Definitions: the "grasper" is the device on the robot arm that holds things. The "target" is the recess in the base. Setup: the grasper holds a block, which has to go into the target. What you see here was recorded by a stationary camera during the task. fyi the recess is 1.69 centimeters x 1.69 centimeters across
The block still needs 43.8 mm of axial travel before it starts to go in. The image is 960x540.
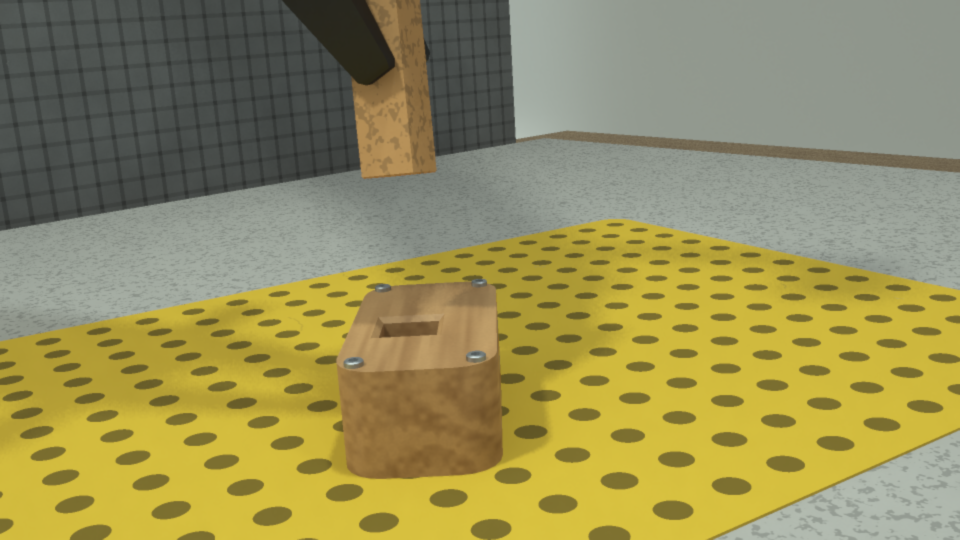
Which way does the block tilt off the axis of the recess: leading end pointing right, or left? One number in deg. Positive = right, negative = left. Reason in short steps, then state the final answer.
Leading end at [399, 175]
30 mm back along its center line: [389, 70]
If it were straight, that would be at [391, 69]
The difference has a component of 2.3 px left
At about 3.54 px/mm, that's 2.3 / 3.54 = 0.6 mm
Its rear end leans asin(0.6 / 30) = 1° that way, so its leading end points right
Final answer: +1

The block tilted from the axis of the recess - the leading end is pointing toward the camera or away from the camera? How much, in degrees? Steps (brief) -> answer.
If it were straight, the block would be seen about 81° from end-on
It's seen about 91° from end-on
Its rear end leans 91 - 81 = 10° away from the camera, so its leading end points toward the camera
Final answer: toward, 10°

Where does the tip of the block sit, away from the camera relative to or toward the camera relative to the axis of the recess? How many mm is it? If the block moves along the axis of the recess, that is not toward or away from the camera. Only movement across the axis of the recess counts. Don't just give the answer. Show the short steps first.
Leading end at [399, 175], recess at [408, 325]
Gap along the axis ≈ 43.8 mm
Pushed straight in, it lands at [411, 320]
Its miss has a component of 5.0 px away from the camera
Scale that way ≈ 1.0 px/mm
Offset = 5.0 / 1.0 = 5.0 mm
Final answer: away, 5.0 mm

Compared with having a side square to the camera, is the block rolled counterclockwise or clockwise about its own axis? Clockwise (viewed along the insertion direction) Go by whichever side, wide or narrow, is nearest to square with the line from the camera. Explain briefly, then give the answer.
Across its leading end, its midline runs from [376, 177] to [423, 173]
Square to the camera, that would run from [373, 178] to [426, 173]
So it's rolled about 26° clockwise
Final answer: clockwise

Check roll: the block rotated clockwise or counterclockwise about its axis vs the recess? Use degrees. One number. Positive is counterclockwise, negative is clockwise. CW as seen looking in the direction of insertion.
-20
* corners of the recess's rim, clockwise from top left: [383, 318], [438, 315], [435, 333], [376, 336]
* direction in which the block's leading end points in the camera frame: [0.09, 0.99, 0.09]
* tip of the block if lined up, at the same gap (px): [397, 178]
